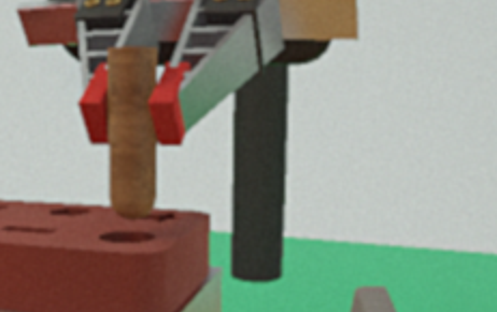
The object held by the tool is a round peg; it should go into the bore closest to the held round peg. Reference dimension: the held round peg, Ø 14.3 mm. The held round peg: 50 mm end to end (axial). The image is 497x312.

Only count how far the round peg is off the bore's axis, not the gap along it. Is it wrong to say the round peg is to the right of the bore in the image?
No

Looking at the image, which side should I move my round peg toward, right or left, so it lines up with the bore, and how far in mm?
Left, 1.8 mm

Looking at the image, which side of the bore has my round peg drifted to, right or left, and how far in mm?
Right, 1.8 mm
